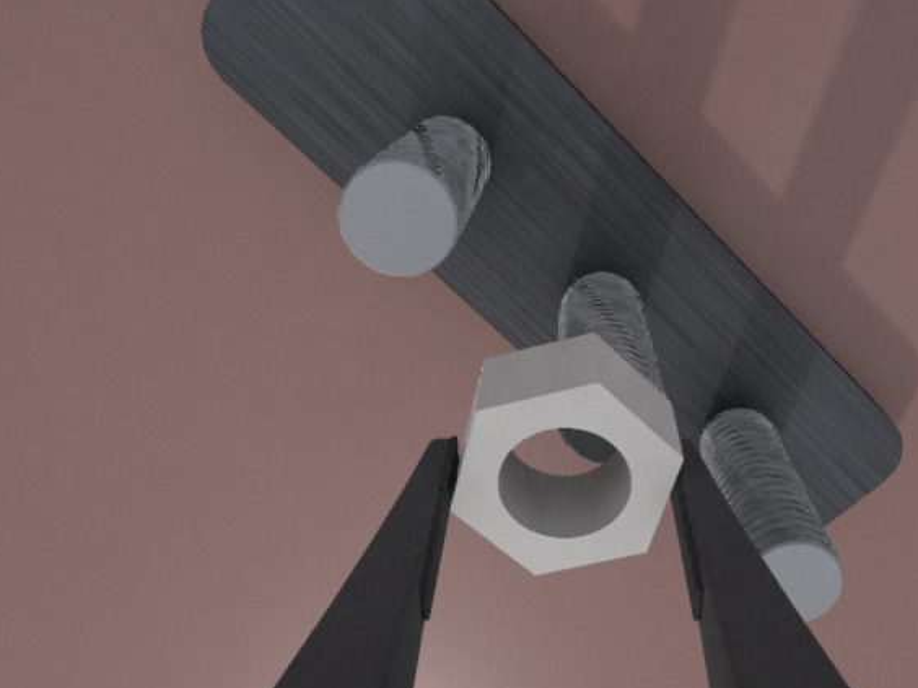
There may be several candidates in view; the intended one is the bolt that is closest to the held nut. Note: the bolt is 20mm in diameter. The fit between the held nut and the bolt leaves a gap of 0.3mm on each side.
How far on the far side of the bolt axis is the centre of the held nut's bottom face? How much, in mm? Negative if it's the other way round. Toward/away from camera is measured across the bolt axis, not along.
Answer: -0.7
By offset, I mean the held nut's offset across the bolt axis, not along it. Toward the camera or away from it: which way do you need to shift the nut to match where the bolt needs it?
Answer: Away
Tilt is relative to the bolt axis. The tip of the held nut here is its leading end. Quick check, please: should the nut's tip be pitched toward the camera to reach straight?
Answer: No
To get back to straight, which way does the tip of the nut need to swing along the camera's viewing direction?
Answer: Away from the camera
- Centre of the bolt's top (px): [612, 418]
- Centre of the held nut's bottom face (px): [564, 426]
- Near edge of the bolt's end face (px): [611, 370]
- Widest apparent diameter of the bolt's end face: 104 px
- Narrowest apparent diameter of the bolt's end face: 93 px
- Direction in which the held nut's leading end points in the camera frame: [0.00, -0.45, 0.89]
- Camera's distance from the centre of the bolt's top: 15.0 cm
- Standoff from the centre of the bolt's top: 3.6 mm
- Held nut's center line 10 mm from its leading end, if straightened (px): [564, 454]
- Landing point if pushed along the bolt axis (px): [564, 416]
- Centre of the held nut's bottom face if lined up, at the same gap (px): [613, 427]
